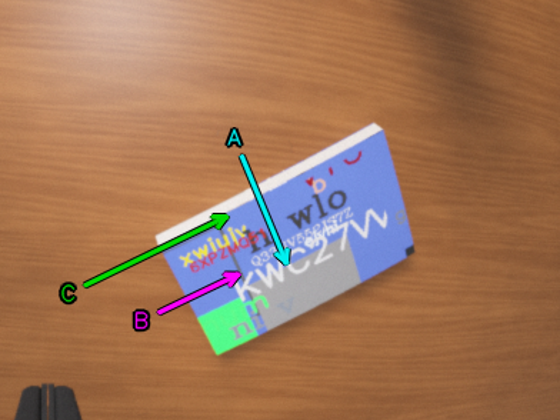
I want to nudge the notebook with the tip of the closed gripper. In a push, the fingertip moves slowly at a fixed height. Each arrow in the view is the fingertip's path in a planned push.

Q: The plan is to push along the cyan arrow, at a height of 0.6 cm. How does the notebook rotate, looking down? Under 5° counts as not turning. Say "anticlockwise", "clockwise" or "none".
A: anticlockwise
